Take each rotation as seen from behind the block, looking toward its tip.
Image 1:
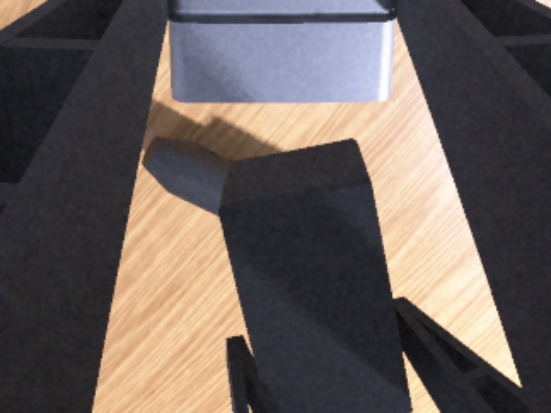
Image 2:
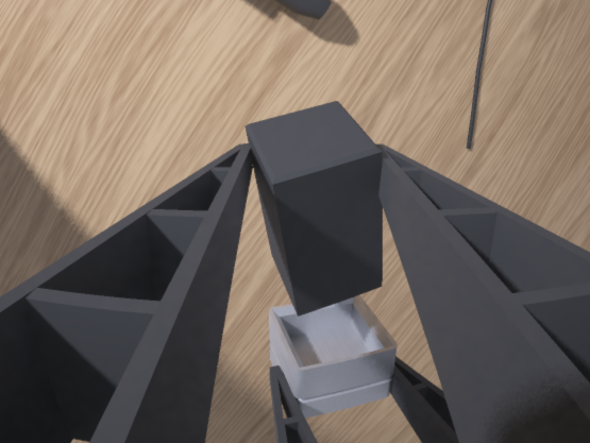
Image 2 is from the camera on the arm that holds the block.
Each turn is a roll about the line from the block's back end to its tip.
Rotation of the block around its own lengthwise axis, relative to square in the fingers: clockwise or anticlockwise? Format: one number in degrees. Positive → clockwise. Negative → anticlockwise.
-18.2
